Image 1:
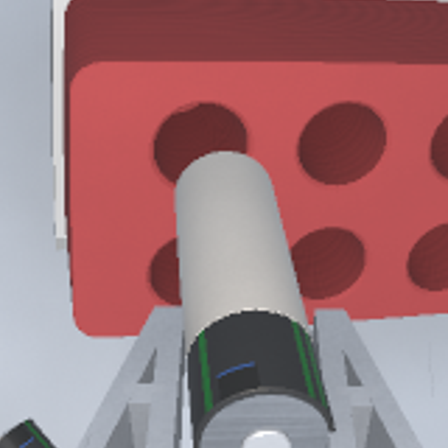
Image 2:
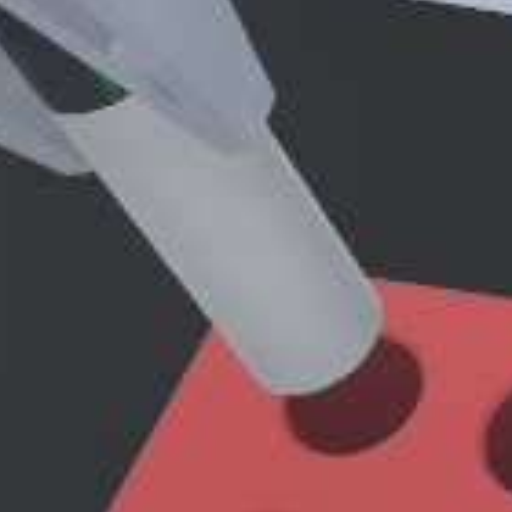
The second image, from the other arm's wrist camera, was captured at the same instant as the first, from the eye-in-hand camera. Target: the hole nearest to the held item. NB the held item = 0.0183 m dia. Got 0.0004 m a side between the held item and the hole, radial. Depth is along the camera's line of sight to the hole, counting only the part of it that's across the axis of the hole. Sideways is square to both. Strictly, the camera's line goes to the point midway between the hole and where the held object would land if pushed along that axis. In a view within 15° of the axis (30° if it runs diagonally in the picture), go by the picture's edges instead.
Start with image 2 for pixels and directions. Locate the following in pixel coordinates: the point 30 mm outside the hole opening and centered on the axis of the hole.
[267, 244]
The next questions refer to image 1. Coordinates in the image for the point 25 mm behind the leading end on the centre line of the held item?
[235, 269]
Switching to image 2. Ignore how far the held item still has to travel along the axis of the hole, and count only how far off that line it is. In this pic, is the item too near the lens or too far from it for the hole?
Too near
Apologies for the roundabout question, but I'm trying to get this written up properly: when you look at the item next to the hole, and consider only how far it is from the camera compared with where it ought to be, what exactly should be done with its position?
Move it farther from the camera
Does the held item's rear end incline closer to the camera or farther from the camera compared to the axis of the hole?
farther
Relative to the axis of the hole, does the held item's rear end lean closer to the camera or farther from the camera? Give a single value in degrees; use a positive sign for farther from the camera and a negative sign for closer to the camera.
5
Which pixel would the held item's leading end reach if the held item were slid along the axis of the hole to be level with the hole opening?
[355, 405]
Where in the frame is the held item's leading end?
[316, 337]
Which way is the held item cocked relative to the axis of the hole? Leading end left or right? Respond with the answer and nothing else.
right
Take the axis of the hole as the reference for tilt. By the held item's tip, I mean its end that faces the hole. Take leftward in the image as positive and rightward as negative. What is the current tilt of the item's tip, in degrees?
-4°
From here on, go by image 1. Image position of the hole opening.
[201, 149]
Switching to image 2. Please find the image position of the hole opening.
[350, 390]
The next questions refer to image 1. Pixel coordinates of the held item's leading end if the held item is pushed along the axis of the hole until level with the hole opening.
[210, 158]
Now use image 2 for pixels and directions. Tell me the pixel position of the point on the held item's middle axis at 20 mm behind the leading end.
[241, 231]
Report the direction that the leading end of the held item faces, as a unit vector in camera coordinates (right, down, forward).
[0.43, 0.58, 0.69]
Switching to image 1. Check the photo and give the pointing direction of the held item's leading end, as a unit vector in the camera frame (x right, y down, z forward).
[-0.17, -0.50, 0.85]
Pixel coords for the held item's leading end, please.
[223, 194]
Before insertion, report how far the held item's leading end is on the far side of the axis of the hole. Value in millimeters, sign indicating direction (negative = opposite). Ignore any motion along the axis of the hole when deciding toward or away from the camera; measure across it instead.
3
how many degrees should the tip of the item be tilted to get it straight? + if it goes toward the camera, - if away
+3°
